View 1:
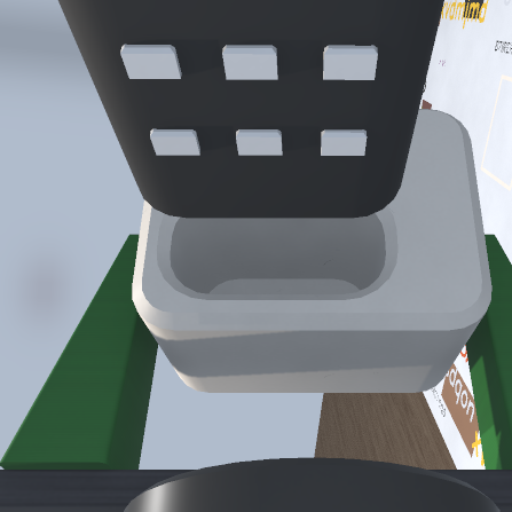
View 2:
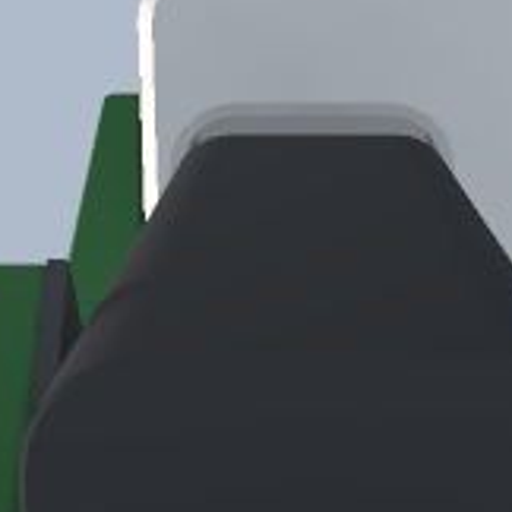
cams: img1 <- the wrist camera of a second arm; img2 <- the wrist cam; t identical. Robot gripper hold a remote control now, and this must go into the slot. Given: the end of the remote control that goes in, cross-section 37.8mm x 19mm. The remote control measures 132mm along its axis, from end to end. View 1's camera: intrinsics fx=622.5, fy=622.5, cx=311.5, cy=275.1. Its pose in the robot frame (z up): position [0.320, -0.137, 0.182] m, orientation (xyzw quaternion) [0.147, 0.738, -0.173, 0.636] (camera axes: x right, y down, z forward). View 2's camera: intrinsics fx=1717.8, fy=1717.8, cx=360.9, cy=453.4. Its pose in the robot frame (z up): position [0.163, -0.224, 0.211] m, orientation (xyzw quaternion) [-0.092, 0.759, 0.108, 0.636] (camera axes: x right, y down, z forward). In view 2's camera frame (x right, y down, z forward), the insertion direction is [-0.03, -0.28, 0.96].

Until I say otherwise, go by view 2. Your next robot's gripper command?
It's lined up and straight, so slide it straight in.
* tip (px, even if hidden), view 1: [270, 163]
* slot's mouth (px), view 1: [277, 239]
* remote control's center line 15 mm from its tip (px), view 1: [263, 89]
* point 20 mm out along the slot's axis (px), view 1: [270, 172]
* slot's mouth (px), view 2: [312, 183]
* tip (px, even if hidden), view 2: [313, 205]
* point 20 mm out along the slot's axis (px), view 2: [312, 202]
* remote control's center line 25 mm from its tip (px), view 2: [314, 234]
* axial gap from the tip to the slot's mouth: 22.2 mm
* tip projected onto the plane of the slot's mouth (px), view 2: [313, 183]
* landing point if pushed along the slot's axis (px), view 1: [277, 239]
